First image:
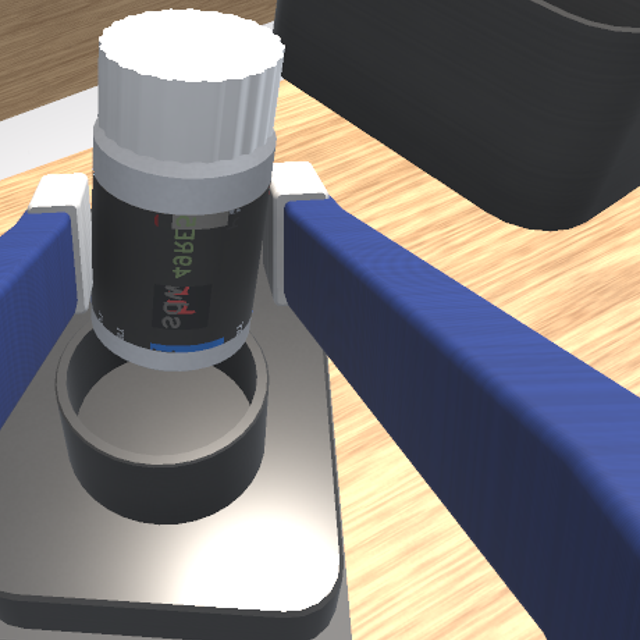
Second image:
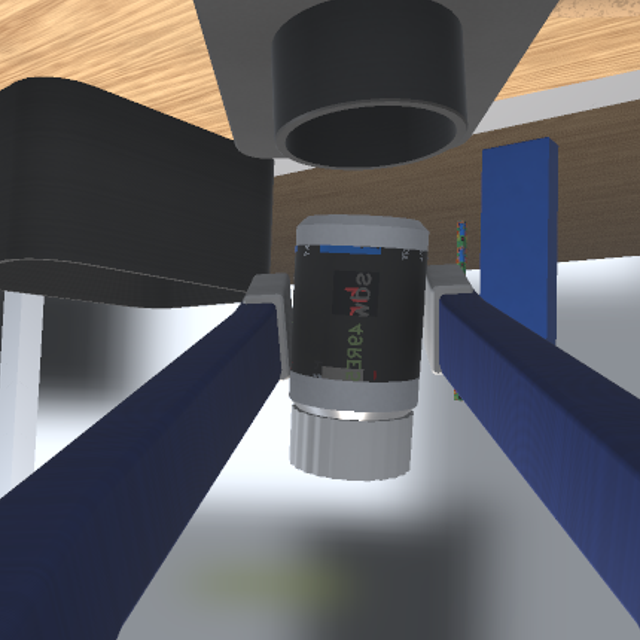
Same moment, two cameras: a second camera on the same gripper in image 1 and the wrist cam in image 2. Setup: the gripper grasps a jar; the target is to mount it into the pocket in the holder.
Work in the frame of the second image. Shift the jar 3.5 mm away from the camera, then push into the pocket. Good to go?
Not yet. Tilt the jar's tail end 6° right and 9° toward the camera, pivoting on its leading end. Then make that move, and slide it straight in.
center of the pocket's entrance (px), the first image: (160, 373)
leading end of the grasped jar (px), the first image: (169, 325)
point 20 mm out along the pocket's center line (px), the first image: (155, 303)
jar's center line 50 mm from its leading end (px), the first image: (190, 55)
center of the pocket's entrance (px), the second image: (369, 140)
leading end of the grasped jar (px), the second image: (362, 219)
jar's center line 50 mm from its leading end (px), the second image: (349, 454)
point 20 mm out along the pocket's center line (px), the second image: (374, 232)
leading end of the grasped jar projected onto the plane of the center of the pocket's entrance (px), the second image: (359, 135)
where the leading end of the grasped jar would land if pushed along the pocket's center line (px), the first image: (173, 388)
